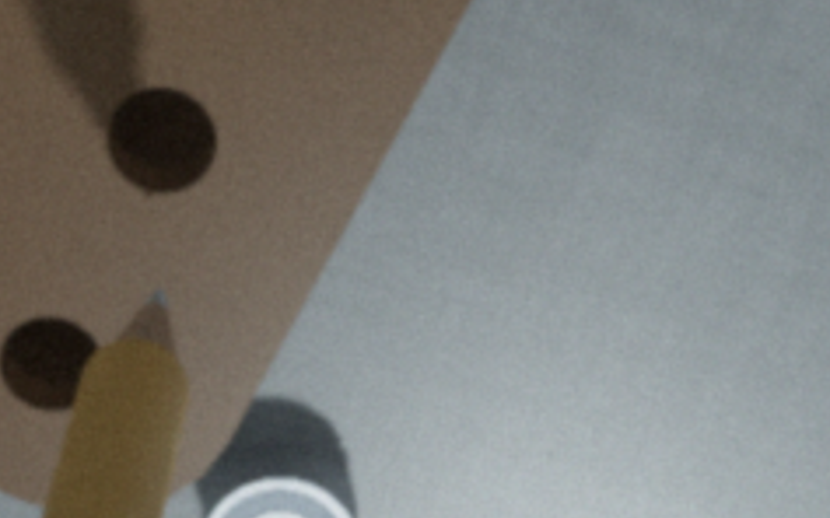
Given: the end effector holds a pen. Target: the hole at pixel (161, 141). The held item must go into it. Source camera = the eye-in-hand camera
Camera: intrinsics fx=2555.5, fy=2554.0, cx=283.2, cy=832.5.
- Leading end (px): (159,293)
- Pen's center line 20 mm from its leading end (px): (135,387)
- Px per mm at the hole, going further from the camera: 10.1
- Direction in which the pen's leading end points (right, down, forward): [0.07, -0.59, 0.81]
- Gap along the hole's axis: 8.7 mm
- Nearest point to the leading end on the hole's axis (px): (158,177)
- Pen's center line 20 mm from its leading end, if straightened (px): (151,390)
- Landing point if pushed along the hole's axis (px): (163,254)
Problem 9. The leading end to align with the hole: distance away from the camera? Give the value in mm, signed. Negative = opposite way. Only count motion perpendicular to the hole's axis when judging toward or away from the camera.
-11.5
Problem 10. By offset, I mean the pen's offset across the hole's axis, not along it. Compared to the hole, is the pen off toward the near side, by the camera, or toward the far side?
Toward the far side, 11.5 mm.
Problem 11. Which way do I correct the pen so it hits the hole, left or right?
left
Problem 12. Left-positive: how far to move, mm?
1.2 mm
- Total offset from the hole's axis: 11.5 mm
